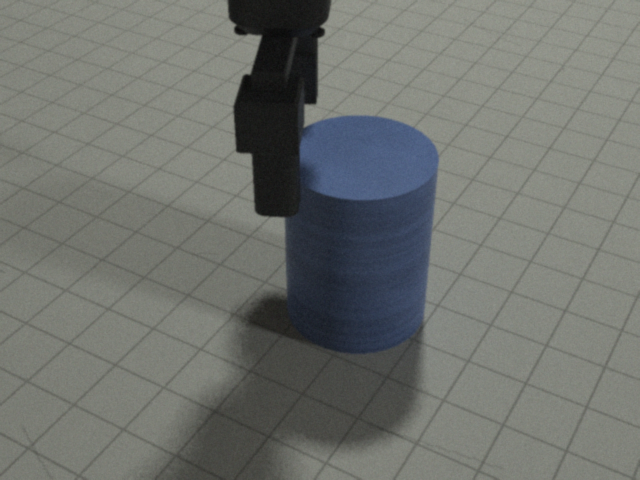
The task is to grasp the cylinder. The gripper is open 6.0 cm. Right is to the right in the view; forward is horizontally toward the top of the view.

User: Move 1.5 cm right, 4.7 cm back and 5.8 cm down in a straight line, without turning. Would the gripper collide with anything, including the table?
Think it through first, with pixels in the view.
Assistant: Path of the gripper's tip: [289, 147] to [332, 363]
Height above the table: 6.8 cm to 1.0 cm
After 1.9 cm, a finger hits the cylinder at [325, 119].
Answer: Yes
